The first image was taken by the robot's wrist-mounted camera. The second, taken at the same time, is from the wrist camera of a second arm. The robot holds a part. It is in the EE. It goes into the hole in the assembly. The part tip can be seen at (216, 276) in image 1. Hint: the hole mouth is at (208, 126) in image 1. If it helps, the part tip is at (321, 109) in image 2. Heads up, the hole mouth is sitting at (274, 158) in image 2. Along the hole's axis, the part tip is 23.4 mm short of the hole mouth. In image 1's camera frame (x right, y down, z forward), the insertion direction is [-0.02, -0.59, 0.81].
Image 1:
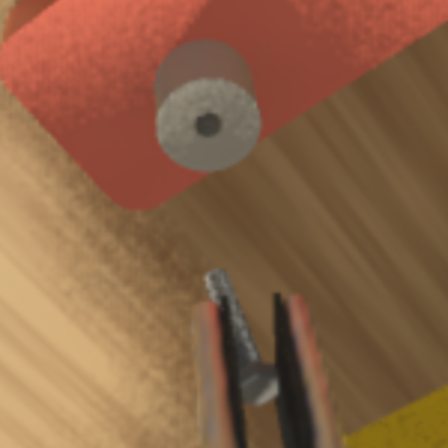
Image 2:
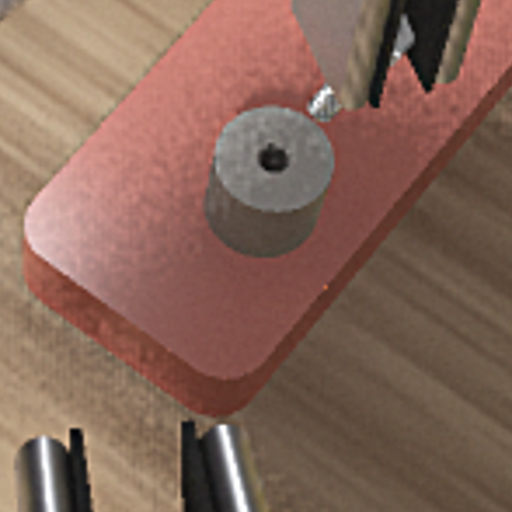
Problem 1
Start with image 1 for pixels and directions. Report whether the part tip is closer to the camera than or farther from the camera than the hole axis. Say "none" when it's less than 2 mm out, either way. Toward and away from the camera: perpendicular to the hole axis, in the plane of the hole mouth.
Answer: farther
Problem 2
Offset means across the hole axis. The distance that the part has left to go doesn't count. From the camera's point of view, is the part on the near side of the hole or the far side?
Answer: The far side.
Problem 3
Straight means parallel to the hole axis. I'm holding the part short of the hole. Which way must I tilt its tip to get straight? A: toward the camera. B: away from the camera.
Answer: B
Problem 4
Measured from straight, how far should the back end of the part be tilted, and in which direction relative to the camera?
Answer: 9°, toward the camera
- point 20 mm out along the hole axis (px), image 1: (219, 208)
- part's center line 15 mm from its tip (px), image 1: (251, 371)
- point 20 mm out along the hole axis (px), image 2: (298, 67)
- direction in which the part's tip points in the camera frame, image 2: [-0.20, 0.30, 0.93]
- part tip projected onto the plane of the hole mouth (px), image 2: (290, 214)
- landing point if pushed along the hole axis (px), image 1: (204, 174)
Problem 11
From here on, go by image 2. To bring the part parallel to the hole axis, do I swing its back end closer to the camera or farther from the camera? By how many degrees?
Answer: Can't tell exactly from this view: probably between 17° closer and 17° farther. I'd look again from closer, or from another side.
